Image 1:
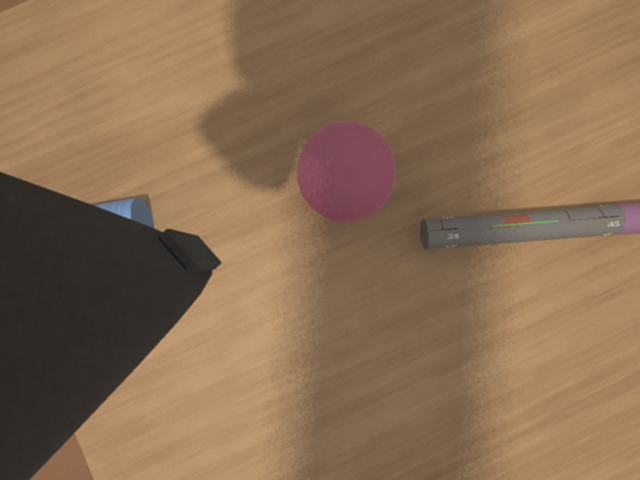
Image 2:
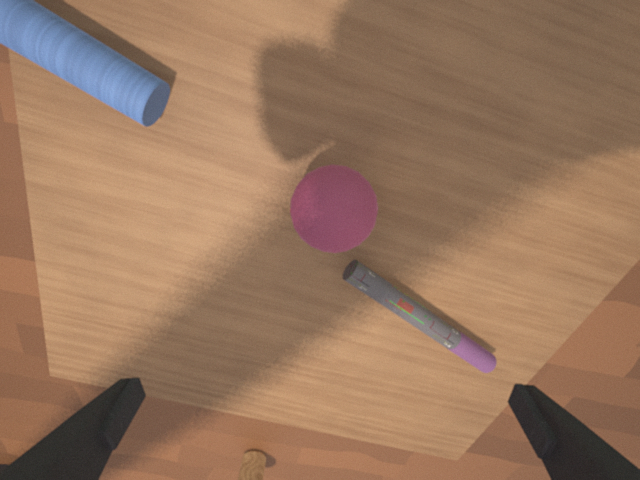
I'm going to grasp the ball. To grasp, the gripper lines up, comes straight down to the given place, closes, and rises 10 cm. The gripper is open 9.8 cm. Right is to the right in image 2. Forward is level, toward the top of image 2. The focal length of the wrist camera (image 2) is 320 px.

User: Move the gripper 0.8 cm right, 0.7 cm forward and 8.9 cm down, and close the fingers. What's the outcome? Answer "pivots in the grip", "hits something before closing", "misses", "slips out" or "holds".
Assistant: slips out

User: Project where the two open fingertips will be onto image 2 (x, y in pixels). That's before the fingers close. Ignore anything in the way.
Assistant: (245, 225) and (440, 226)

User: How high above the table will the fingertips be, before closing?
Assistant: 4.3 cm

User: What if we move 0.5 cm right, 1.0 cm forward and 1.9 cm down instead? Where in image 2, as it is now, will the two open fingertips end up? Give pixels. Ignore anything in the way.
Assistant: (185, 310) and (504, 314)

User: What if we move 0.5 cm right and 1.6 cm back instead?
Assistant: (175, 423) and (512, 429)
